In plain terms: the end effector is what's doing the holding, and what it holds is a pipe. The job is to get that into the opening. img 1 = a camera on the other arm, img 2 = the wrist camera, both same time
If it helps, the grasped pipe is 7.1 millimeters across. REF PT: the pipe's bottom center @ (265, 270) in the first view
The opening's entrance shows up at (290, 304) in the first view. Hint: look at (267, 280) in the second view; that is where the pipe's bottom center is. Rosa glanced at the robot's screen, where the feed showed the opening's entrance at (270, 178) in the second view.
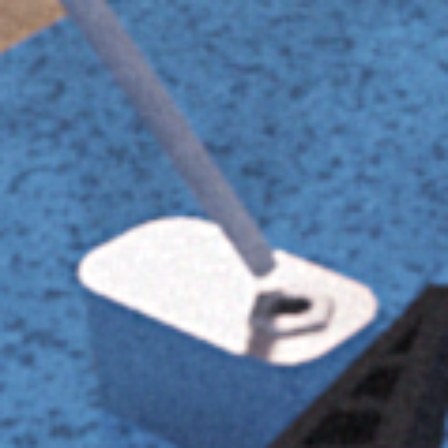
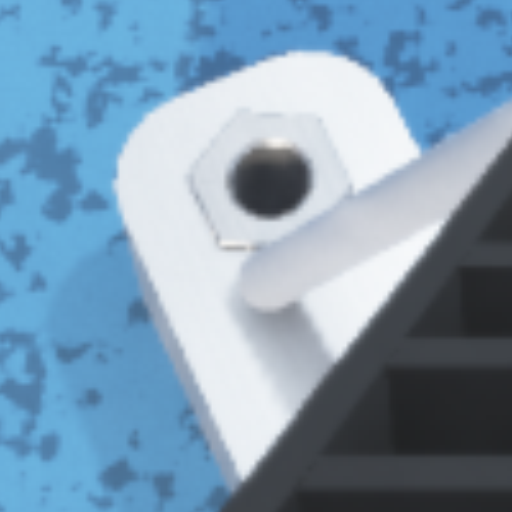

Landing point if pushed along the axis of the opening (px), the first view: (265, 276)
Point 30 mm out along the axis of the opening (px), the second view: (264, 81)
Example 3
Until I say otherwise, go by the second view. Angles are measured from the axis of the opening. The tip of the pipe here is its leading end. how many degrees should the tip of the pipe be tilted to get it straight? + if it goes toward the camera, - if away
+6°
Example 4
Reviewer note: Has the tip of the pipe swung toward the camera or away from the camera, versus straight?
The tip has swung 6° away from the camera.
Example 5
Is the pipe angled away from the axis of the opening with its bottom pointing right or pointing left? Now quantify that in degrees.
Left, 25 deg
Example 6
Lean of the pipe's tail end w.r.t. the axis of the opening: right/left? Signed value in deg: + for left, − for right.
-25
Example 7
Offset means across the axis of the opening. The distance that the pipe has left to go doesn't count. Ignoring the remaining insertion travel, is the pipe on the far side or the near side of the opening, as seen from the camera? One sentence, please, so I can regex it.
It is on the near side.
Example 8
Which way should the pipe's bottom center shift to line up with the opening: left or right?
Right
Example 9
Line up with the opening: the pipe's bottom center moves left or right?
Right
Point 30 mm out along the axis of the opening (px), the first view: (284, 180)
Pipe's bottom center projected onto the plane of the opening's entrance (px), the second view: (267, 284)
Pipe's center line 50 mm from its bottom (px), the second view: (477, 161)
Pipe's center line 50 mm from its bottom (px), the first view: (146, 95)
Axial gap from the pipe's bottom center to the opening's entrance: 1.7 mm
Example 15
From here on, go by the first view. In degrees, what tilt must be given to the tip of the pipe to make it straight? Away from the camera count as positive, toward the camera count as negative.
-7°
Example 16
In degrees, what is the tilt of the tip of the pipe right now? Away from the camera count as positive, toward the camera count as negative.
+7°
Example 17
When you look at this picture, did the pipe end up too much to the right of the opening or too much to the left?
left
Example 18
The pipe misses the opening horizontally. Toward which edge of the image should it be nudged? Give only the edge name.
right
